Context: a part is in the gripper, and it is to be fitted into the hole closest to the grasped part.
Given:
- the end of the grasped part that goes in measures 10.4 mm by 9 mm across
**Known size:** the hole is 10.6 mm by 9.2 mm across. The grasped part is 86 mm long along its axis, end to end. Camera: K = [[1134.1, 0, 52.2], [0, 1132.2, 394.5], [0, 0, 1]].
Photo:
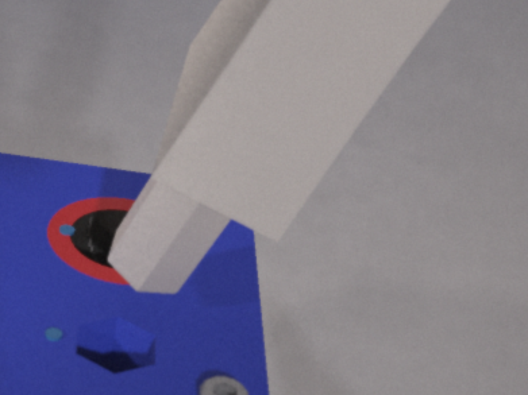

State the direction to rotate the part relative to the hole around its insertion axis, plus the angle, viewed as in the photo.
counterclockwise, 7°
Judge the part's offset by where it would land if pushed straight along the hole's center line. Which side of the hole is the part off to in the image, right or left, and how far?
Right, 1.4 mm
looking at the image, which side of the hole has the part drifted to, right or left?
right
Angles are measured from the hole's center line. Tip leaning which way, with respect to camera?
Away from the camera.
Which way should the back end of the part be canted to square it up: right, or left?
It should be canted left.
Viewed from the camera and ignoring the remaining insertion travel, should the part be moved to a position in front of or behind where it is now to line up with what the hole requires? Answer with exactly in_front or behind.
in_front
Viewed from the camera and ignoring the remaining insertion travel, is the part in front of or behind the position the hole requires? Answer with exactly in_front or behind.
behind
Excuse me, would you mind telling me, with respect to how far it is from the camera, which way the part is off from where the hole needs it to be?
Too far from the camera
